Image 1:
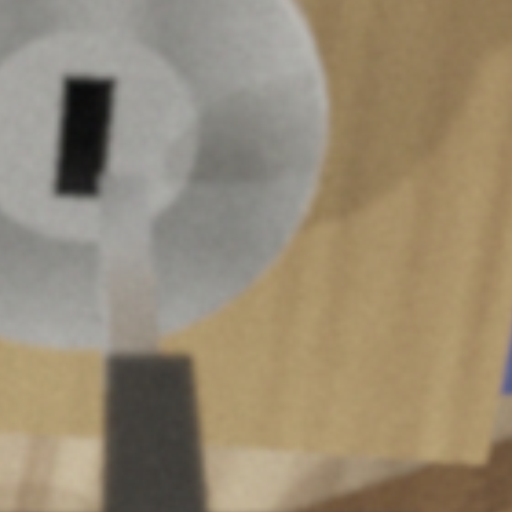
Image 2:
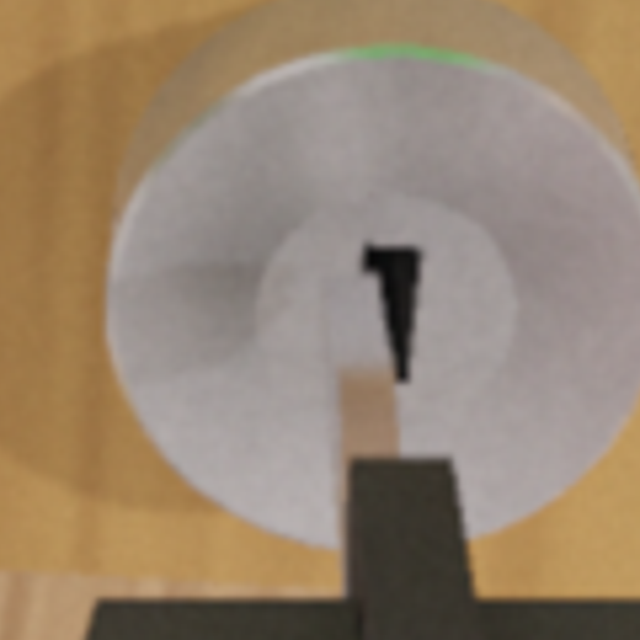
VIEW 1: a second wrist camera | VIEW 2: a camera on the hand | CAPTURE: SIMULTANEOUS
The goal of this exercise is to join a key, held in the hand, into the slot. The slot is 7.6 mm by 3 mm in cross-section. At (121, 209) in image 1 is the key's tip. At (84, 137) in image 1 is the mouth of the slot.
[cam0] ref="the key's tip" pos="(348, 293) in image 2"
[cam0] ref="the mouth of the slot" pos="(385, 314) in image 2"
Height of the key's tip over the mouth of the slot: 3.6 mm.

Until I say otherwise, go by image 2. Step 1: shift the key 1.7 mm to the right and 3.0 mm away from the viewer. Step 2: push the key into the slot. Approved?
No. Turn the key 4° clockwise, as seen from its tail end. Then make that move, and guide it straight in.
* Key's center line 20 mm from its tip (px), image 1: (130, 379)
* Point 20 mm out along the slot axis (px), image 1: (92, 292)
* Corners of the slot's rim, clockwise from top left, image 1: (63, 73), (117, 77), (104, 200), (52, 196)
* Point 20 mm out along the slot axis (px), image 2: (407, 511)
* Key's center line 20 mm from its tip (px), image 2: (369, 491)
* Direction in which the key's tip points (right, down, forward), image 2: [-0.02, -0.47, 0.88]
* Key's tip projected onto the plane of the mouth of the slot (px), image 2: (345, 262)
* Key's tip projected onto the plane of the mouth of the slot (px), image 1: (119, 183)
